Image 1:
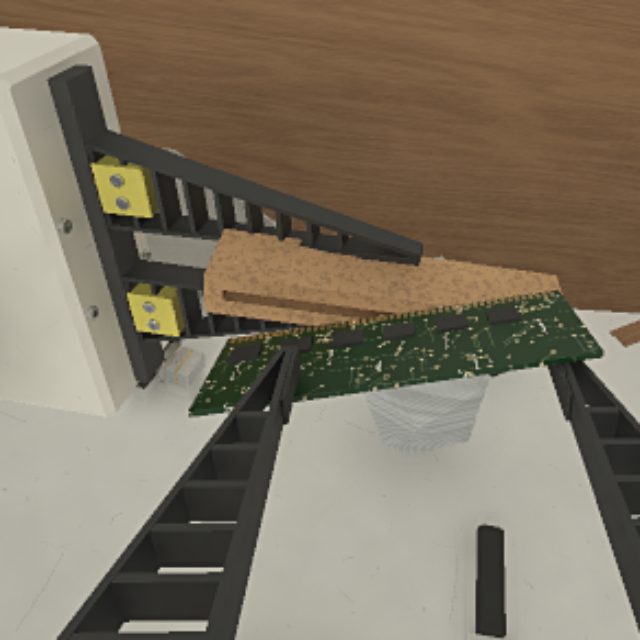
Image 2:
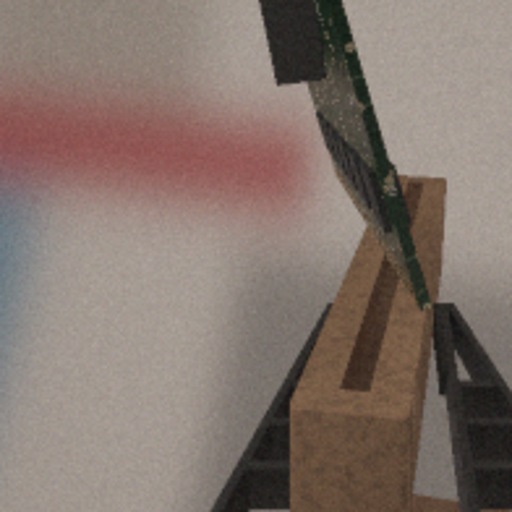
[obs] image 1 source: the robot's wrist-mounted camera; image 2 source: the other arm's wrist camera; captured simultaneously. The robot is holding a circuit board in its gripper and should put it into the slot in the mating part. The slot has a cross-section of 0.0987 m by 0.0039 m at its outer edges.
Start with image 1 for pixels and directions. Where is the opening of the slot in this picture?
(388, 317)
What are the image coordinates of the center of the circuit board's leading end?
(392, 316)
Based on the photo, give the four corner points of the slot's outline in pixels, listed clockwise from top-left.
(223, 290), (547, 333), (544, 342), (223, 300)
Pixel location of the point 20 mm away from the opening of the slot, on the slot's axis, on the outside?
(385, 364)
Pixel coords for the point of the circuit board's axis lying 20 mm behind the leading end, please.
(393, 345)
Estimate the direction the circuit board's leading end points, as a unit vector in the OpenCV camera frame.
[-0.03, -0.31, 0.95]
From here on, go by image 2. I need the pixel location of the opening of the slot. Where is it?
(395, 252)
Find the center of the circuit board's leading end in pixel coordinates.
(369, 221)
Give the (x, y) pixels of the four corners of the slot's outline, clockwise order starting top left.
(408, 181), (424, 182), (370, 390), (339, 387)
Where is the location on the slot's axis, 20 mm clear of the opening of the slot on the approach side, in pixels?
(399, 147)
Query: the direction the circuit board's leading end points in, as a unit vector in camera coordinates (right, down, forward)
[0.28, 0.92, 0.26]
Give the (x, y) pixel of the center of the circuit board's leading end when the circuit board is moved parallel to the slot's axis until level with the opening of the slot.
(368, 248)
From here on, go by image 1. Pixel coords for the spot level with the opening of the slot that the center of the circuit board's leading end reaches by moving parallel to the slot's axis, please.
(393, 304)
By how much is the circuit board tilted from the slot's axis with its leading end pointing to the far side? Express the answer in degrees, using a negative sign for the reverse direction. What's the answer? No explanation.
18
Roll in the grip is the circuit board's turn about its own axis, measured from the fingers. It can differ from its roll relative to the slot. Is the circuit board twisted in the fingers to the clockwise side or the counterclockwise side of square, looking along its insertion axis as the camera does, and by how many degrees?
the counterclockwise side, 8 degrees
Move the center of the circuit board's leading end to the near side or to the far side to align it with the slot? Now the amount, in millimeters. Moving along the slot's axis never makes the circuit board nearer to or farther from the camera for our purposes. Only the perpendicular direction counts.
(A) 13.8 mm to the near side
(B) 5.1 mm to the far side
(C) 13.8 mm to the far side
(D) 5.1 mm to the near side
B
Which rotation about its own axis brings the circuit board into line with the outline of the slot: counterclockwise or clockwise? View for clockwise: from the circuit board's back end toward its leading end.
clockwise
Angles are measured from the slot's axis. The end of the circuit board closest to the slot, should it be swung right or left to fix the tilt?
It should be swung right.
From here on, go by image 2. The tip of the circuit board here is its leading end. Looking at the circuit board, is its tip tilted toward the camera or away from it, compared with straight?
toward
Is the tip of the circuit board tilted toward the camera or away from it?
toward
